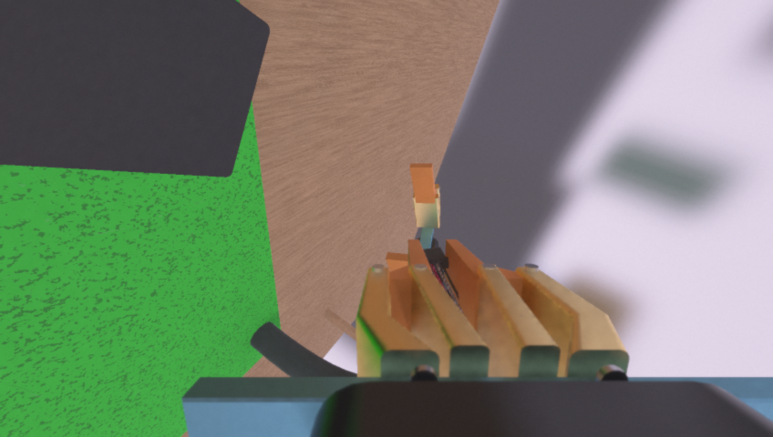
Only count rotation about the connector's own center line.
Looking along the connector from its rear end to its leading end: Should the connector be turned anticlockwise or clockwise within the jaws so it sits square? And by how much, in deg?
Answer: 7.6 degrees clockwise

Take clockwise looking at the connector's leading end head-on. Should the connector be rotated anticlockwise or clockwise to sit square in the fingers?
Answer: anticlockwise

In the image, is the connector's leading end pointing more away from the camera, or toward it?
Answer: away
